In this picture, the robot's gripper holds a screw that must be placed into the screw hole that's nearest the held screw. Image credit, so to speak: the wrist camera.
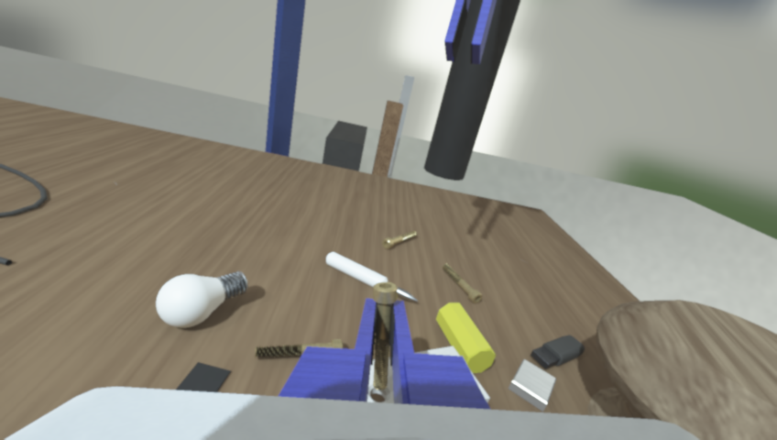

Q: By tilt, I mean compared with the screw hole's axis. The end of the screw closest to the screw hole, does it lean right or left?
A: It leans right.

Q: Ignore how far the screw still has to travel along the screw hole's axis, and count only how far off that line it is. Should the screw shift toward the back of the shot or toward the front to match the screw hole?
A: Toward the front

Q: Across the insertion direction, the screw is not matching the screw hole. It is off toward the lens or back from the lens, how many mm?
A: Back from the lens, 1.5 mm.

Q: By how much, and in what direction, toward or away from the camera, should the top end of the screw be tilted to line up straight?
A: 10° toward the camera

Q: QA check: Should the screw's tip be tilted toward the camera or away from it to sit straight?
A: The tip should be tilted 10° away from the camera.
